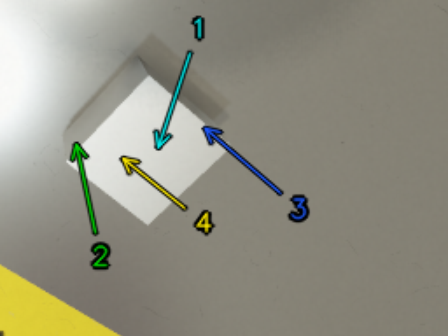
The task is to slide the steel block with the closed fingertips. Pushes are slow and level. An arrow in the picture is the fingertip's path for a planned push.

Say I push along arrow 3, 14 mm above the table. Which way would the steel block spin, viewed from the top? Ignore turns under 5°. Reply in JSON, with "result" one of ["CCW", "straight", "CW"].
{"result": "CCW"}
